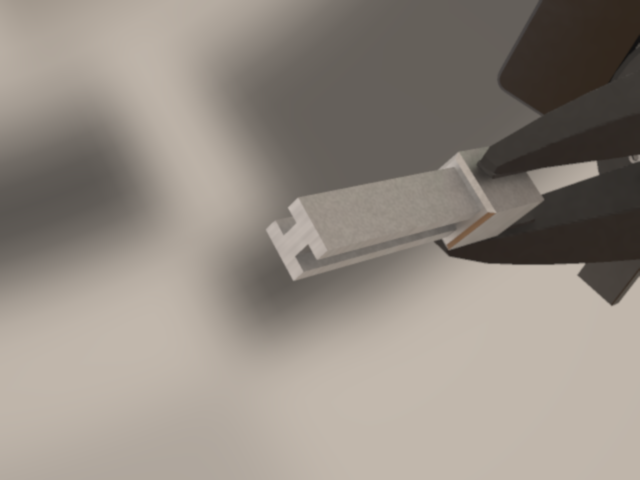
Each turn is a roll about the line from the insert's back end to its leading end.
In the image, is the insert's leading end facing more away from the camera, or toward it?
toward
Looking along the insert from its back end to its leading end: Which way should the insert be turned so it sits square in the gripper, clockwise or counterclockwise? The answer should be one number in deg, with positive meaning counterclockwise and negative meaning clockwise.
-18
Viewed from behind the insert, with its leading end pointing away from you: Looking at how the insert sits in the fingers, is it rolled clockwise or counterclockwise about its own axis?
counterclockwise
